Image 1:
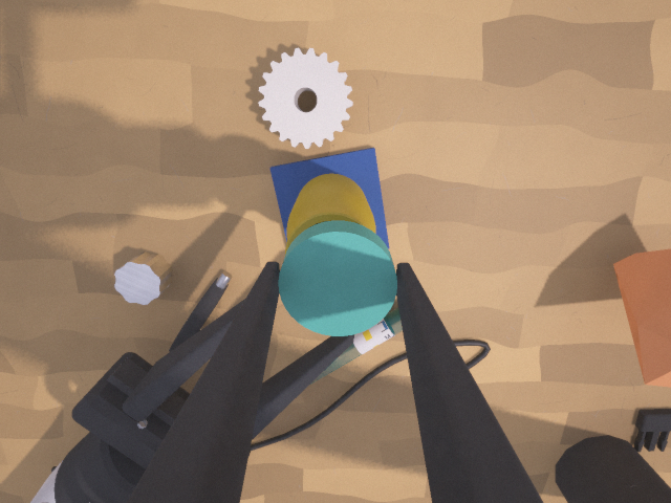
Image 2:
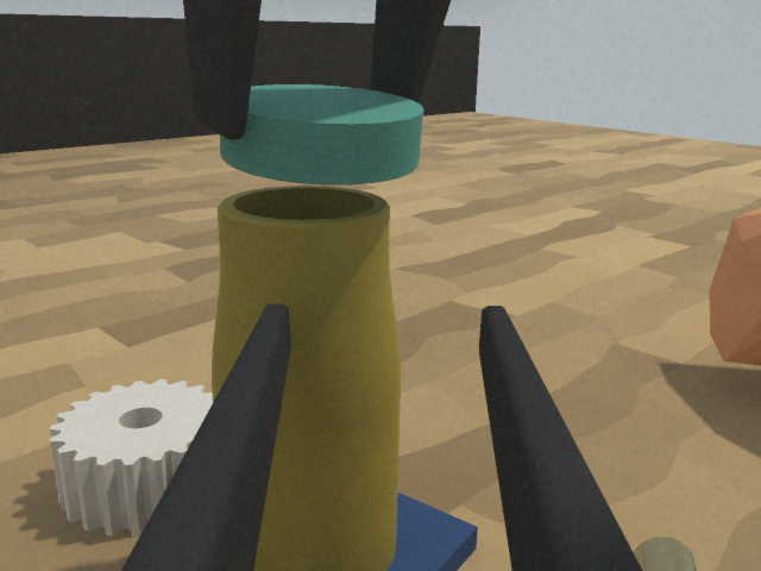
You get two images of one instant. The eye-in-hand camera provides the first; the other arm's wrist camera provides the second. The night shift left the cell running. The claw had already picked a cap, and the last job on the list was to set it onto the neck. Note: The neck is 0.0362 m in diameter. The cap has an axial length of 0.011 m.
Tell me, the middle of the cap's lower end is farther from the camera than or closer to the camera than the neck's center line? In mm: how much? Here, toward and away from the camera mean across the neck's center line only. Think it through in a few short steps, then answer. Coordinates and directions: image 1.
Image 1: leading end at (338, 272), neck at (331, 257)
Image 2: leading end at (320, 156), neck at (304, 202)
Let g be the gap along the axis, d the offset away from image 1's camera, and s the offset to the right in image 1
s ≈ 2.6 mm
In image 1 it looks 5.3 mm out along the axis: 0.33 g + 0.94 d - 0.02 s = 5.3
In image 2 it looks 9.4 mm out along the axis: 0.97 g - 0.17 d + 0.14 s = 9.4
Solving: g = 9.7 mm, d = 2.3 mm
Answer: farther, 2.3 mm
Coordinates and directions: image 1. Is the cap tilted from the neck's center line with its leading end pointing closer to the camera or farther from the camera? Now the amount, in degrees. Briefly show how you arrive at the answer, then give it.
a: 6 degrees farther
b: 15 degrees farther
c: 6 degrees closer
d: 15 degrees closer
If it were straight, the cap would be seen about 21° from end-on
It's seen about 27° from end-on
Its rear end leans 27 - 21 = 6° farther from the camera, so its leading end points closer to the camera
Answer: c
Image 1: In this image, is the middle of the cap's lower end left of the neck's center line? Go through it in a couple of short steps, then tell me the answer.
Leading end at (338, 272), neck at (331, 257)
Gap along the axis ≈ 9.6 mm
Pushed straight on, it lands at (337, 263)
Its miss has a component of 6.6 px right
Scale that way ≈ 2.56 px/mm
Offset = 6.6 / 2.56 = 2.6 mm
Answer: no
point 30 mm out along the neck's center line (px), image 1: (330, 289)
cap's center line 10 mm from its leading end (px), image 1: (337, 285)
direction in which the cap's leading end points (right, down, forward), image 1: [0.02, -0.40, 0.91]
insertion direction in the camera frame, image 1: [-0.01, -0.32, 0.95]
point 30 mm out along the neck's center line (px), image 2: (302, 53)
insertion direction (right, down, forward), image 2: [-0.02, 0.94, 0.33]
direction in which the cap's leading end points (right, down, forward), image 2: [-0.07, 0.91, 0.41]
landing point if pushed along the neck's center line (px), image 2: (321, 202)
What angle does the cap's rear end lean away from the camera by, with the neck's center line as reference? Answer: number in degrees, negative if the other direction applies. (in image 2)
-5
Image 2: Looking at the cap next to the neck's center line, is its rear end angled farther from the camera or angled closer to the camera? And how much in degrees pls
closer, 5 degrees
